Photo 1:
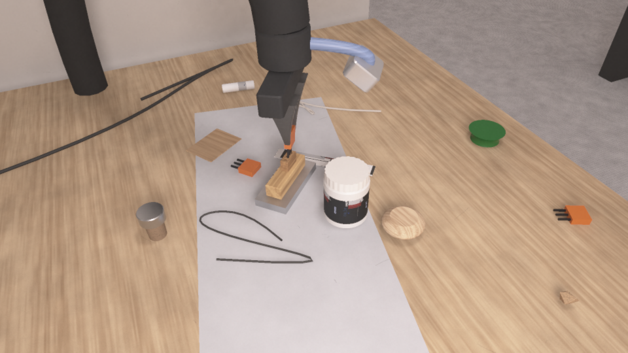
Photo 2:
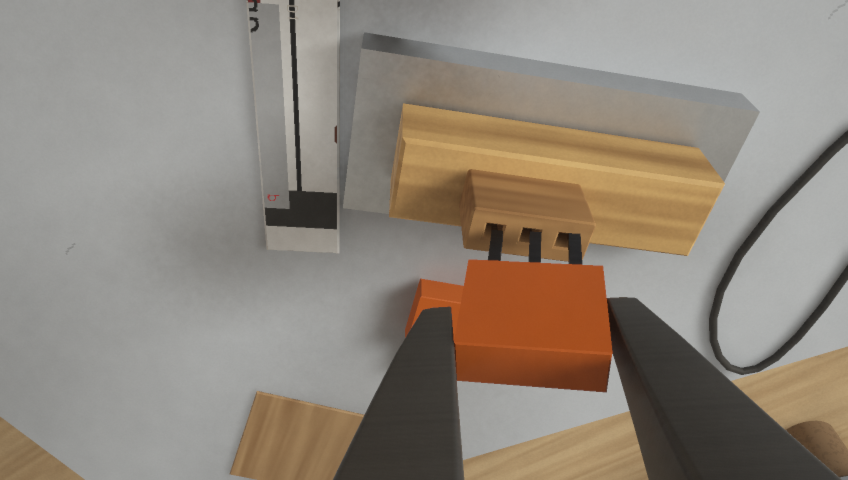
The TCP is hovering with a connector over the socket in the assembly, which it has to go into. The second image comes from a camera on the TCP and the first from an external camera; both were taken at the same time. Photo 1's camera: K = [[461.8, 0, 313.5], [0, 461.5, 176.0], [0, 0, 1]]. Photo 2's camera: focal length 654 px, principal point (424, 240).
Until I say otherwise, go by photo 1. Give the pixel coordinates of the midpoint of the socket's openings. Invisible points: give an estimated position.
(288, 156)
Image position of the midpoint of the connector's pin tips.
(289, 154)
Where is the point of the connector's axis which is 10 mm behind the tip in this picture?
(289, 148)
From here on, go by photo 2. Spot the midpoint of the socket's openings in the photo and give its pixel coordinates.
(529, 237)
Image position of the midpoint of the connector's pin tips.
(535, 236)
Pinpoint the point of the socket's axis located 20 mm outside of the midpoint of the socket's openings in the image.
(544, 298)
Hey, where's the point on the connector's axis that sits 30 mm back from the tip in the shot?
(531, 332)
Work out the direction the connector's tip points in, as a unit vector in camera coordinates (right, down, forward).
[0.16, -0.56, 0.81]
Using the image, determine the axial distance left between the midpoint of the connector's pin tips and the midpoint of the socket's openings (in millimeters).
2.8 mm
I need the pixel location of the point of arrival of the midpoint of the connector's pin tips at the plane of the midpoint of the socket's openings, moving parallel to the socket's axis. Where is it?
(533, 228)
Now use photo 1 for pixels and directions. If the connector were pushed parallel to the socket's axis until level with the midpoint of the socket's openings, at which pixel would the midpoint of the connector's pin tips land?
(289, 156)
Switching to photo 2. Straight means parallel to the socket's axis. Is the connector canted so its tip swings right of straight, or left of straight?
Right
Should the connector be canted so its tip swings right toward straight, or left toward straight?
Left
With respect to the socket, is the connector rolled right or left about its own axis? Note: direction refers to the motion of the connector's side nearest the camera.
left
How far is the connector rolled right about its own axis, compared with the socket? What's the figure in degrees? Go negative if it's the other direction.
-13.1
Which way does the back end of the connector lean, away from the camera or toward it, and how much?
Toward the camera, 4.5 degrees.
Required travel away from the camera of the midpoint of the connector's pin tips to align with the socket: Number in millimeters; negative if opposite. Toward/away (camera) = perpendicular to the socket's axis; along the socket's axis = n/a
1.9
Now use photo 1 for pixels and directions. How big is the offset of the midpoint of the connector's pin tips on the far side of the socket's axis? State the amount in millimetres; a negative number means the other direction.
-1.3
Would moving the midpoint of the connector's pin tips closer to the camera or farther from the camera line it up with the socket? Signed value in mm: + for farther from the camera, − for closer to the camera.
1.3
